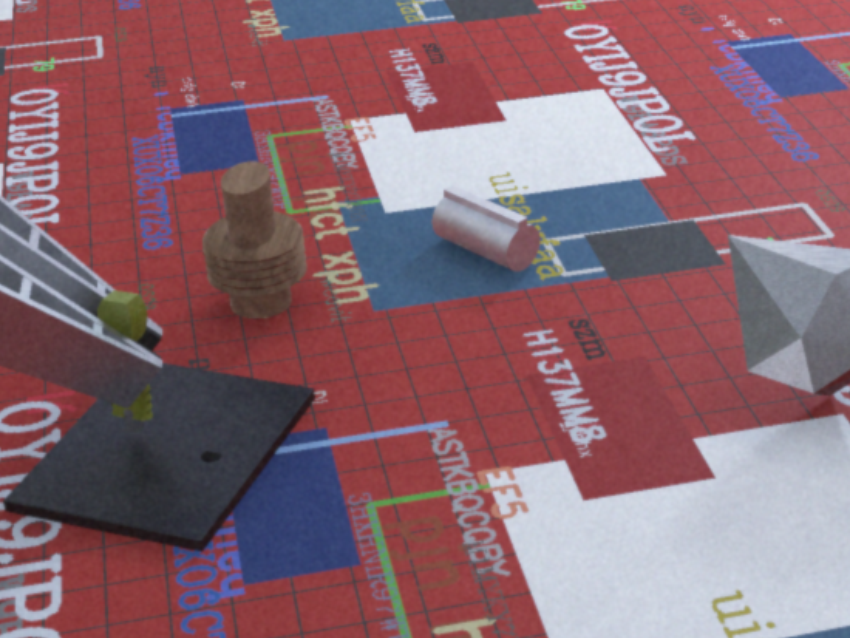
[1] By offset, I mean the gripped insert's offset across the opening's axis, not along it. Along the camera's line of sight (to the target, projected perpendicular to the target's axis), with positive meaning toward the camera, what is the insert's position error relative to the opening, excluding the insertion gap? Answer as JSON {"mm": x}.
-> {"mm": -16.6}
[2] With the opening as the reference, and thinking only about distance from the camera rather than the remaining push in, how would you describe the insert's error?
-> Further from the camera than the target
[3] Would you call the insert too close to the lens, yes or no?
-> No
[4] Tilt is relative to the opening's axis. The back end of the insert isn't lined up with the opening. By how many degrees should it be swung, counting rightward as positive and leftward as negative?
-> -4°
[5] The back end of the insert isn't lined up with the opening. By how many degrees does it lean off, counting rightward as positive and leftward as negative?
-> +4°
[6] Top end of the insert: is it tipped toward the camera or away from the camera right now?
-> away
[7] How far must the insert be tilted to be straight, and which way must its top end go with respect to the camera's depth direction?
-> 5 degrees, top end toward the camera
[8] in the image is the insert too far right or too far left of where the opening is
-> too far left
